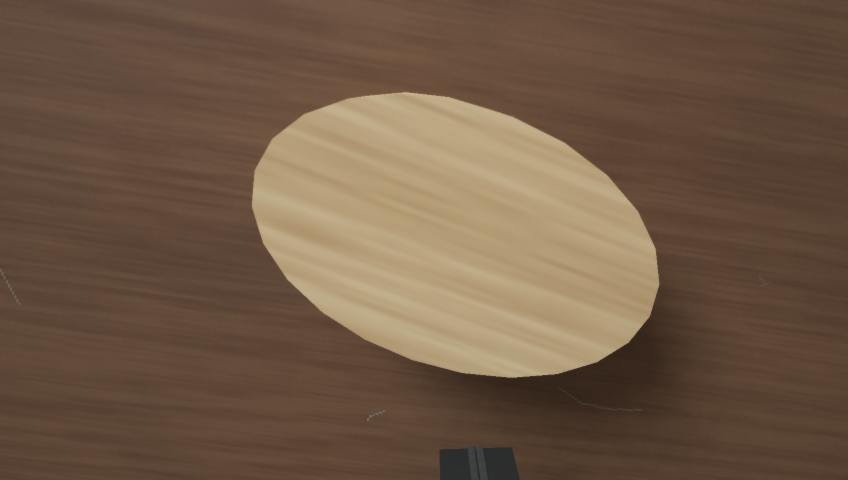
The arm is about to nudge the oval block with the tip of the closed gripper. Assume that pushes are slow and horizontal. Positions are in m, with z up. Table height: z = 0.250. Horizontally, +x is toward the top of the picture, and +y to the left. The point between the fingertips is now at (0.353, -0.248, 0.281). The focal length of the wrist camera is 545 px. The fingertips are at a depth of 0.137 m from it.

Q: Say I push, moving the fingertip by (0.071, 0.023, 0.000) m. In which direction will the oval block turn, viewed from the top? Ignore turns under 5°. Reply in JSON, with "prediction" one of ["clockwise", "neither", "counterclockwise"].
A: {"prediction": "clockwise"}

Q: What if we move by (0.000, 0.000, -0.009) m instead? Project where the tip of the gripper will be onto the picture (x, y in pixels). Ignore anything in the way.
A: (472, 448)

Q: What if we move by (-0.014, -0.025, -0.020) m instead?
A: (553, 462)
